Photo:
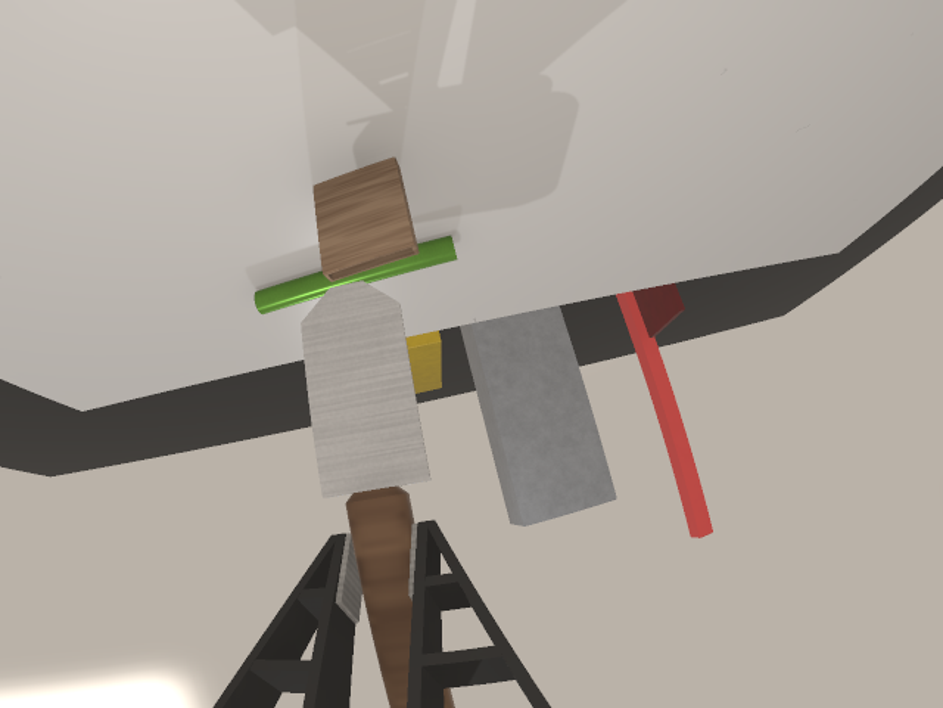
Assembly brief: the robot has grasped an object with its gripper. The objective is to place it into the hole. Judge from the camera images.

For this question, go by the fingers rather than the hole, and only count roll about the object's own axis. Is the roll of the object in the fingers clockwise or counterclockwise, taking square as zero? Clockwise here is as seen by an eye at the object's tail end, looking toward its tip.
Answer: clockwise
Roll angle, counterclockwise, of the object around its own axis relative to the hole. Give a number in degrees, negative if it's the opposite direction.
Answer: -8
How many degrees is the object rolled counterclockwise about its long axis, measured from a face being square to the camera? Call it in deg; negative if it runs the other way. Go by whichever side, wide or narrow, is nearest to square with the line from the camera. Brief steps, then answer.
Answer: Across its tip, its midline runs from (330, 288) to (362, 281)
Square to the camera, that would run from (329, 286) to (363, 282)
So it's rolled about 11° counterclockwise
Answer: +11
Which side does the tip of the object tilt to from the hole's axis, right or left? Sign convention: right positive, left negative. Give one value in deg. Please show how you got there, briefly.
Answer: Tip at (346, 284)
50 mm back along its center line: (375, 485)
If it were straight, that would be at (383, 483)
The difference has a component of 8.9 px left
At about 4.39 px/mm, that's 8.9 / 4.39 = 2.0 mm
Its tail end leans asin(2.0 / 50) = 2° that way, so its tip points right
Answer: +2
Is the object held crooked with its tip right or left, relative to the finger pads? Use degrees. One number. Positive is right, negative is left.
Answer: 0
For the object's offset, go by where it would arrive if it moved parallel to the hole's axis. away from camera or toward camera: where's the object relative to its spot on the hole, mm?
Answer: toward camera, 24.8 mm
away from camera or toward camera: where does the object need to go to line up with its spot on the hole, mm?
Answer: away from camera, 24.8 mm
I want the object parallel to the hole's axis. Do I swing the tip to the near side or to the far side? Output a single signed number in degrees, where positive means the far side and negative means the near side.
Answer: +2
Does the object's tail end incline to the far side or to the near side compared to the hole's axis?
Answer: far side
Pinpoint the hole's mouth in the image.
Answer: (370, 264)
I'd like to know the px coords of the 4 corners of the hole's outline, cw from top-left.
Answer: (327, 275), (411, 247), (415, 253), (332, 280)
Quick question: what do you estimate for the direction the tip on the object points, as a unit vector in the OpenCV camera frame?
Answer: [-0.19, -0.94, 0.27]
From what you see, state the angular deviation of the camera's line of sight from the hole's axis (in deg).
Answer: 60
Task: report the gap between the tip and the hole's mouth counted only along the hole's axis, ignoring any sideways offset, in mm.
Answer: 18.8
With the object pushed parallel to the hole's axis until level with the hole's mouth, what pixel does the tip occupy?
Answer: (337, 224)
